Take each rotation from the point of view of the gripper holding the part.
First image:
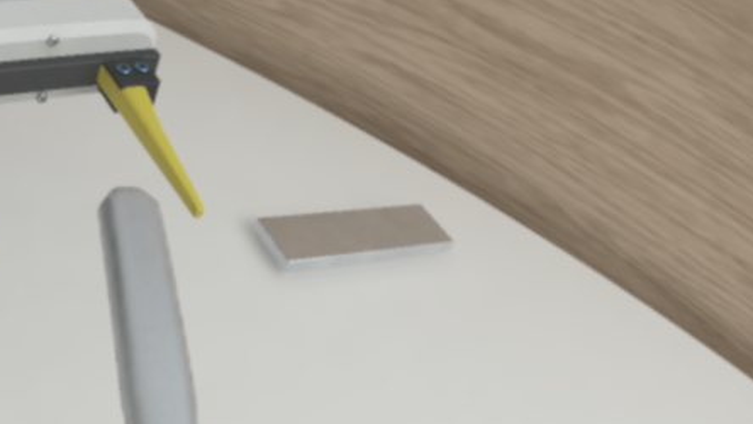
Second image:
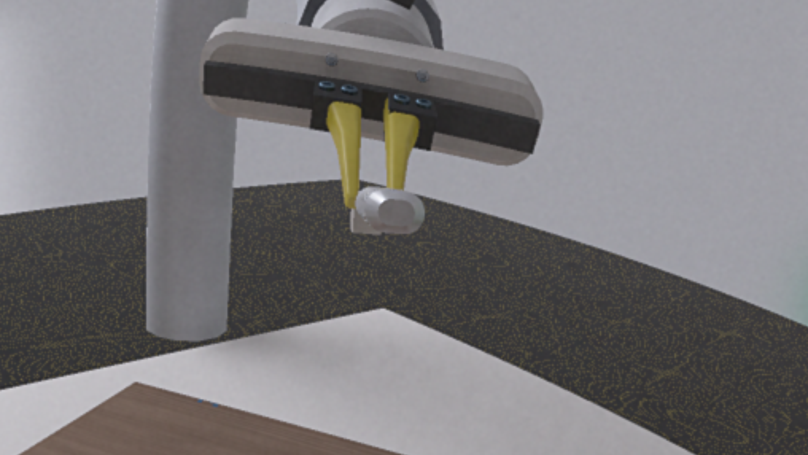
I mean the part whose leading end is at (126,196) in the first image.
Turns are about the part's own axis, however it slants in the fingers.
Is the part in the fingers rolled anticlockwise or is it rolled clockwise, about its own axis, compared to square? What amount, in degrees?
6° clockwise
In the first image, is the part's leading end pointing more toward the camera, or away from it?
away
